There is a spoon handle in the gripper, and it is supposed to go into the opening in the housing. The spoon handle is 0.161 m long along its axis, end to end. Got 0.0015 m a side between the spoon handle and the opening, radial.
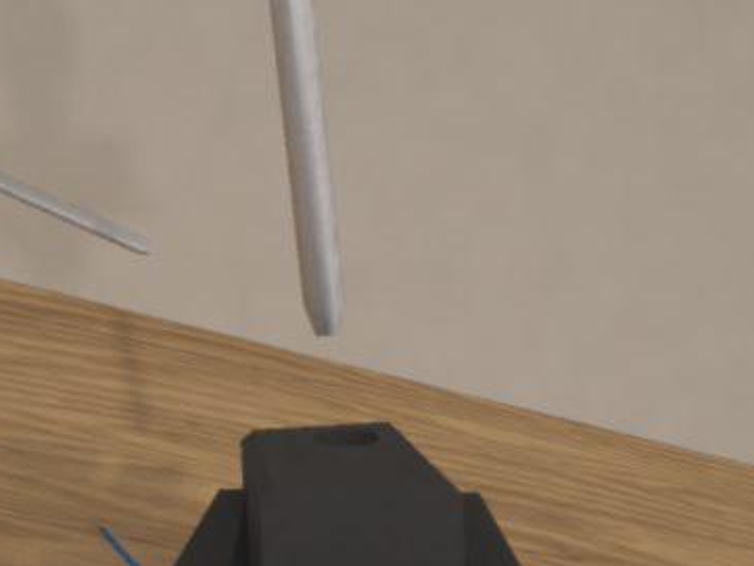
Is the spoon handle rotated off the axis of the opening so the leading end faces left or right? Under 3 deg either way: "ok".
Right
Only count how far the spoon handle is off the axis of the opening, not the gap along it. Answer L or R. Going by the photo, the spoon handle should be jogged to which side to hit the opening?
R
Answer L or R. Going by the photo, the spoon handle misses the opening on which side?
L
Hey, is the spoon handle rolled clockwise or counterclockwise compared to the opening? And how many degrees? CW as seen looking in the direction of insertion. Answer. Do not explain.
12 deg clockwise
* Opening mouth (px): [346, 437]
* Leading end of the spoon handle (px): [327, 332]
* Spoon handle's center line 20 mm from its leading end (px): [310, 172]
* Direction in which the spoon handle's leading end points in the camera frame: [0.11, 0.98, 0.19]
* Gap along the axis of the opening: 1.3 cm
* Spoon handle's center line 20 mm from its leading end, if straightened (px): [321, 171]
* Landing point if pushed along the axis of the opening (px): [331, 438]
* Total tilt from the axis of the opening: 7 deg
